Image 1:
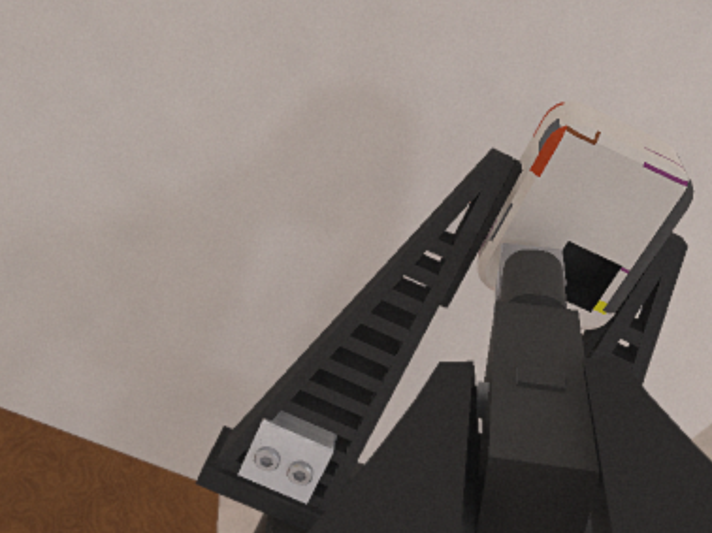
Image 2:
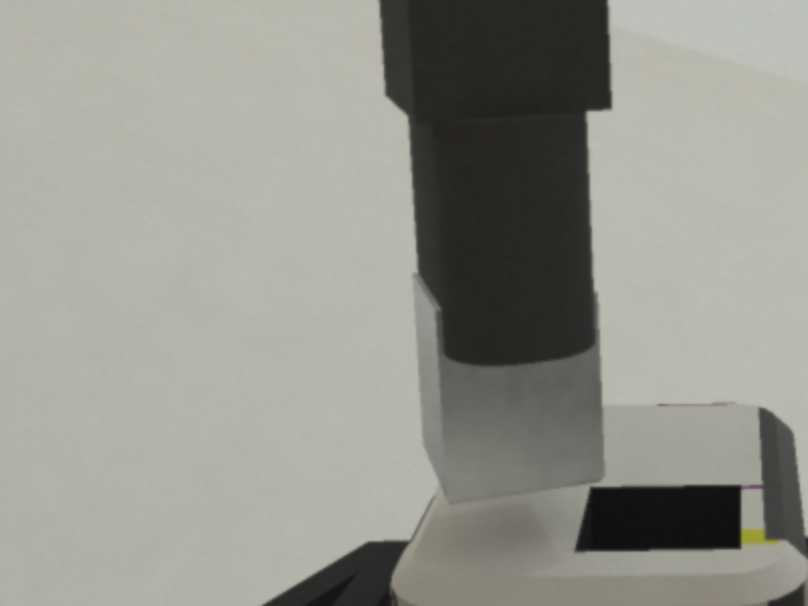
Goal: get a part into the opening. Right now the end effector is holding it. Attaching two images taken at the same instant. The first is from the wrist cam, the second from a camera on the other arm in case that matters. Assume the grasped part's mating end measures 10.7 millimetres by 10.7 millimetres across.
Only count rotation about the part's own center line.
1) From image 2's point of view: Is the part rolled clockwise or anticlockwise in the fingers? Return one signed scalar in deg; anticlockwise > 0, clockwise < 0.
-10
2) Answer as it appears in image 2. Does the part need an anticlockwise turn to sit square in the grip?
Yes
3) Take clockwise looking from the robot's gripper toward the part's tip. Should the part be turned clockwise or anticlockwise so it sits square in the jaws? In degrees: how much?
Anticlockwise, 10°
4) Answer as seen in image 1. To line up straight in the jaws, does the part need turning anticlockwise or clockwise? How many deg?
Anticlockwise, 10°
